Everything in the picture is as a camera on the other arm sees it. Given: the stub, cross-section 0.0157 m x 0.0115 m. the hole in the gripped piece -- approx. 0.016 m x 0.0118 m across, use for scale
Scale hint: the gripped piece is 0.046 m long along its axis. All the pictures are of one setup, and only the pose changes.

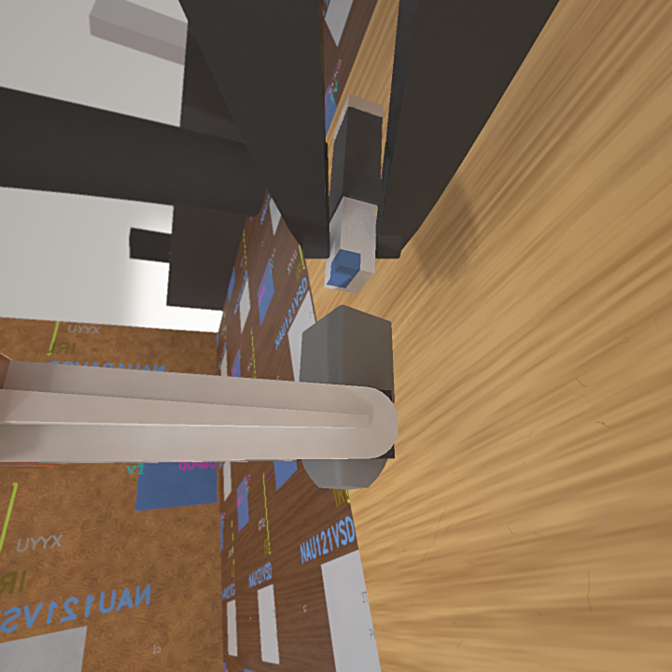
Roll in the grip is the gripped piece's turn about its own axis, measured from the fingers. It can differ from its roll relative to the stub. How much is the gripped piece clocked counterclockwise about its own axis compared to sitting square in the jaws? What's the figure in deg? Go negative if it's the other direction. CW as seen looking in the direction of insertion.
-13
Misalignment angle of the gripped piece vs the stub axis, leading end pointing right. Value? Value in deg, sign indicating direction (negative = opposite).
-2
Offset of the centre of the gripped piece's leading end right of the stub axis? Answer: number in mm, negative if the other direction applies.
0.0
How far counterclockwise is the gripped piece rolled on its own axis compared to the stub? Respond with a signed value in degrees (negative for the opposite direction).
-15
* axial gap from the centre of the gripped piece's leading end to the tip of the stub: 16.1 mm

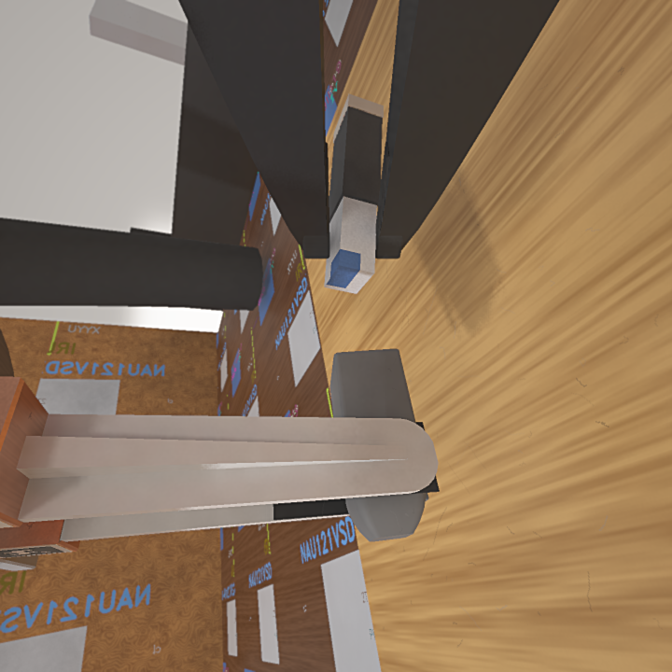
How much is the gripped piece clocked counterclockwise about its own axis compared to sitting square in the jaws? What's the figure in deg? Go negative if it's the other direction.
14
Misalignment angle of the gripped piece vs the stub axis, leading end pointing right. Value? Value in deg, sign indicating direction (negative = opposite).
-10
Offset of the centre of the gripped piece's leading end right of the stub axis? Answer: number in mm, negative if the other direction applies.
5.7
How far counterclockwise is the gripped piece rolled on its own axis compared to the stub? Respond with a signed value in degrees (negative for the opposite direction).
14
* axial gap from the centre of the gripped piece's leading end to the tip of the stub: 28.0 mm

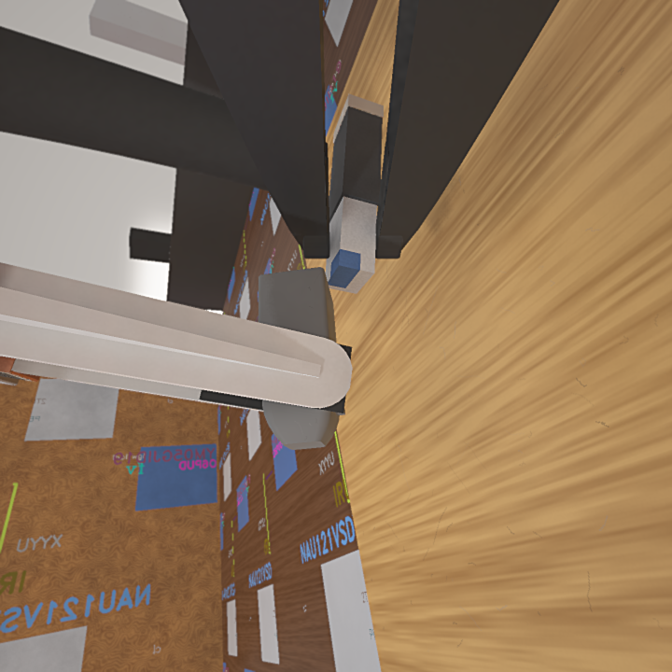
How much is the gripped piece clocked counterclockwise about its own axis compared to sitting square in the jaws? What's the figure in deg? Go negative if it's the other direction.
24
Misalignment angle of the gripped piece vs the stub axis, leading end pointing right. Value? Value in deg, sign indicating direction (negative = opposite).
-8
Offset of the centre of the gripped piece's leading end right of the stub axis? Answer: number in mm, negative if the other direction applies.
-15.0
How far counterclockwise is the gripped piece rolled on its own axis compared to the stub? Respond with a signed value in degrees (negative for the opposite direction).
25
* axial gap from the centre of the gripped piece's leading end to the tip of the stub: 7.0 mm

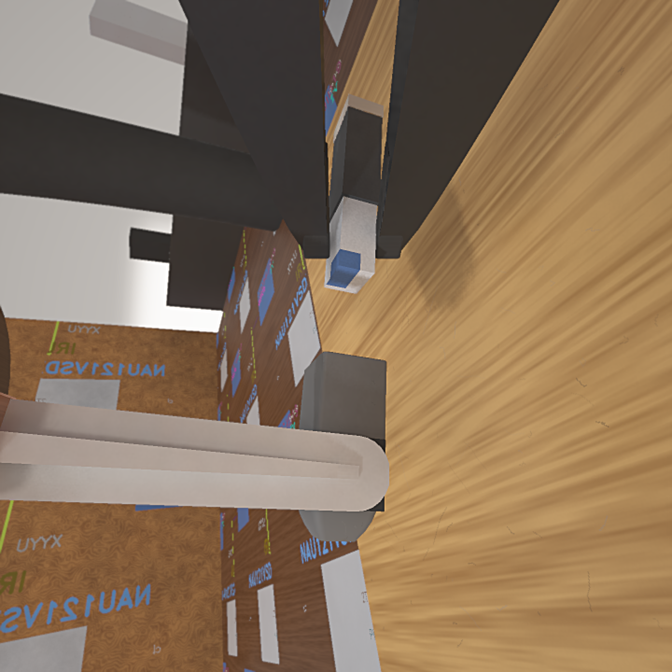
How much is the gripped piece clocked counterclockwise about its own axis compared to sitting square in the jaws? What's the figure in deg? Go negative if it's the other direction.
0
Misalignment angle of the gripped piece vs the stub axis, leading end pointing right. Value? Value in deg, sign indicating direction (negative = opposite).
0
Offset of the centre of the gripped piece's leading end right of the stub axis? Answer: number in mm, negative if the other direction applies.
0.0
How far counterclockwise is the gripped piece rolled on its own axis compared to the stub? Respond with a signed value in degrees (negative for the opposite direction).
0
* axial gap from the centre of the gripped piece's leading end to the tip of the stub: 28.0 mm

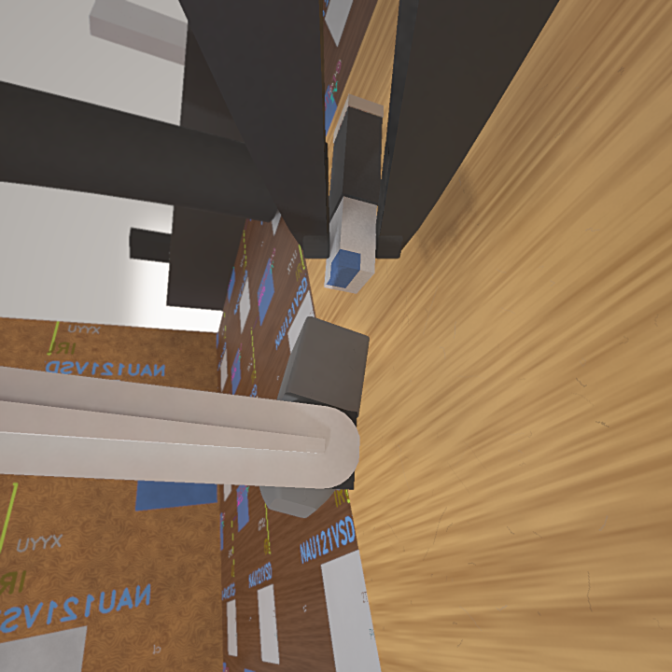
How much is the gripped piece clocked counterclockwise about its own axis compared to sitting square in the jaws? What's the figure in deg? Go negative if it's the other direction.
3
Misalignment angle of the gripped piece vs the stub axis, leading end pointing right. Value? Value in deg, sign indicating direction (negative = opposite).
6
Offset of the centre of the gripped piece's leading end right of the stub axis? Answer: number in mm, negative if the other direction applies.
-5.0
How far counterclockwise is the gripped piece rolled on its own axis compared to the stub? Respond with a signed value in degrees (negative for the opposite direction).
1
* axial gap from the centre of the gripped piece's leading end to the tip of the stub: 23.4 mm

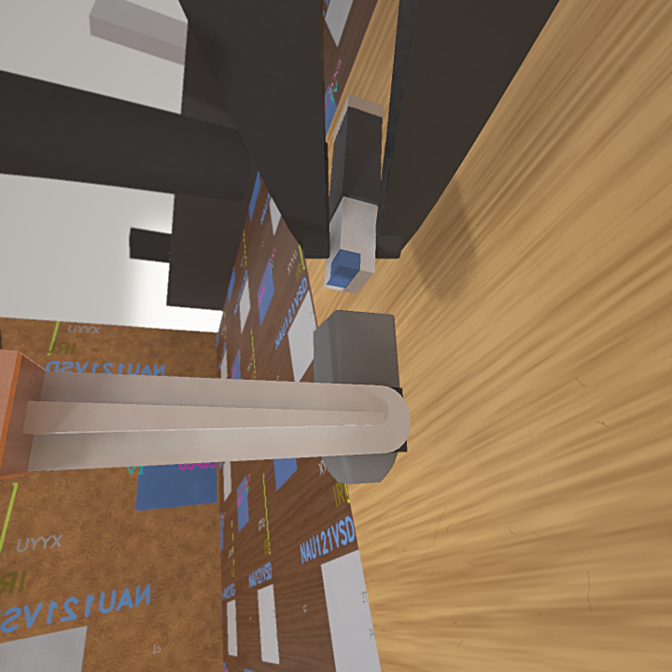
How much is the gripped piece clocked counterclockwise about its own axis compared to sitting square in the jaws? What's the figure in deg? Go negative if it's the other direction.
3
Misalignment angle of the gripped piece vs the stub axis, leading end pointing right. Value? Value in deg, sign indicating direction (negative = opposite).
-6
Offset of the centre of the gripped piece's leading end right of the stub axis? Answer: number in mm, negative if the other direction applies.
1.8
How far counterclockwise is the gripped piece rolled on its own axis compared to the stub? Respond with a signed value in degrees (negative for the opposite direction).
-2
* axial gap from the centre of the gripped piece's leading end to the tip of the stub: 14.6 mm

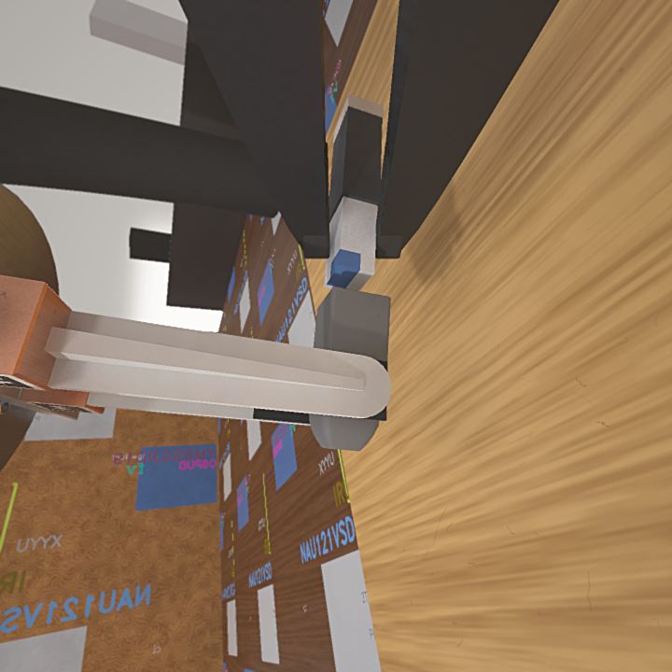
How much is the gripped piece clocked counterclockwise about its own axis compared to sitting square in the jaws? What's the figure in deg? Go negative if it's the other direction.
0
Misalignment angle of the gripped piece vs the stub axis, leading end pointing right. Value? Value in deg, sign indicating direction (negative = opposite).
1
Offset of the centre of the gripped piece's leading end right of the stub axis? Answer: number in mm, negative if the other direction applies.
1.6
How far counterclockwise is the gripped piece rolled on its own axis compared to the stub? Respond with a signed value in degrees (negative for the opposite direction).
2
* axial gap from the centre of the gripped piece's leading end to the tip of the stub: 5.9 mm

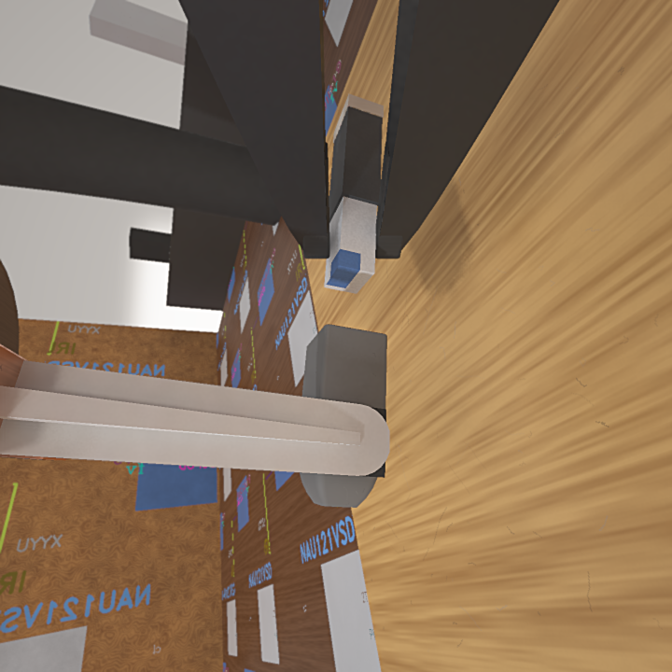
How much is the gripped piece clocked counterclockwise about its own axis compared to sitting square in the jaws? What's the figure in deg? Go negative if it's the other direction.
0
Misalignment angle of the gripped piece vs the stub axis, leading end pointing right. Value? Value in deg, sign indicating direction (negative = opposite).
0
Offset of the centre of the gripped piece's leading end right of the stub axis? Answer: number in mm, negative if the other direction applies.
0.0
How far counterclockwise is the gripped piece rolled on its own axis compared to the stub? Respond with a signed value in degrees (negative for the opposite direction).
0
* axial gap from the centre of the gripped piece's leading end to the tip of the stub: 20.3 mm
